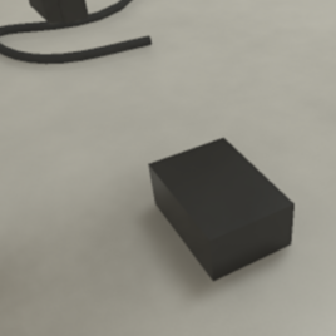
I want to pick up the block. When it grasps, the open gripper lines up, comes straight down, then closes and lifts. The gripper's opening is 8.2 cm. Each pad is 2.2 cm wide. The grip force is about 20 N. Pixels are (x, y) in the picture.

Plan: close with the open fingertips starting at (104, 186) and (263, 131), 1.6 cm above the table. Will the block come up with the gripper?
Yes
